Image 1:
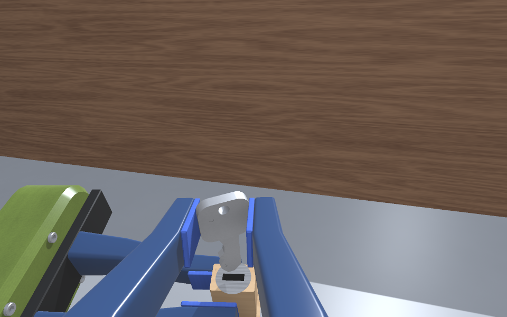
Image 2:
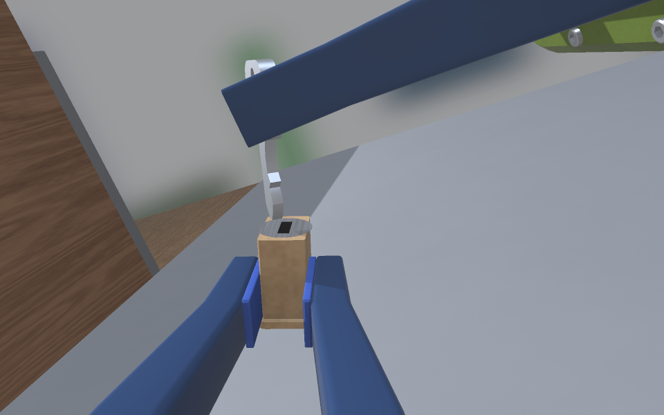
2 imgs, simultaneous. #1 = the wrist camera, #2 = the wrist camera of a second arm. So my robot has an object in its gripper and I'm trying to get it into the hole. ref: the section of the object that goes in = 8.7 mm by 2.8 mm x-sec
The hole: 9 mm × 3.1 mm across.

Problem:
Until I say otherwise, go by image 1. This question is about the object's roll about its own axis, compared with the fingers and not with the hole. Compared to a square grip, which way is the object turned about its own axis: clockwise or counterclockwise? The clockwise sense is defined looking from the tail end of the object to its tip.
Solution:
counterclockwise

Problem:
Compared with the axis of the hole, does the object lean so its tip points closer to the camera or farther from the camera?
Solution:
closer

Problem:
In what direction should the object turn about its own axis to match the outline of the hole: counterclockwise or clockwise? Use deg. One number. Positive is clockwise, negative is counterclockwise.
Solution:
22.5

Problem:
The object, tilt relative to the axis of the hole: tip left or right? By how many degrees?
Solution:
0.6° left

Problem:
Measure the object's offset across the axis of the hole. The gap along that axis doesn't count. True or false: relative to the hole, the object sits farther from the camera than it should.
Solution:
True
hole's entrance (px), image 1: [233, 277]
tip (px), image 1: [230, 268]
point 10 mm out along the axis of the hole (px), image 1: [231, 263]
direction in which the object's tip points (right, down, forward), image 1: [0.03, 0.79, 0.61]
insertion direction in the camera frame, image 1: [0.04, 0.76, 0.65]
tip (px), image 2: [276, 217]
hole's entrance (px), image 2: [285, 227]
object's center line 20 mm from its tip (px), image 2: [267, 142]
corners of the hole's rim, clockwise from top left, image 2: [281, 221], [292, 221], [289, 233], [277, 233]
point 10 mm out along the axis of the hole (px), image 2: [283, 191]
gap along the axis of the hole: 3.2 mm
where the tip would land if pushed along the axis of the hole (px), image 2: [276, 229]
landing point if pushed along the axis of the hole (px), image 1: [231, 272]

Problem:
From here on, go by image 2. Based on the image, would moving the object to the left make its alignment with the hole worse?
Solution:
Yes

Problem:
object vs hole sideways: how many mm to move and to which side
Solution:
2.2 mm, right

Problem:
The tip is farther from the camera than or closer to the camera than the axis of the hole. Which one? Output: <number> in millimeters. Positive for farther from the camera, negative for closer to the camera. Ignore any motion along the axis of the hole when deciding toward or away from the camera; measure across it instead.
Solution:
-0.8

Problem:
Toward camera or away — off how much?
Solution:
0.8 mm toward the camera.
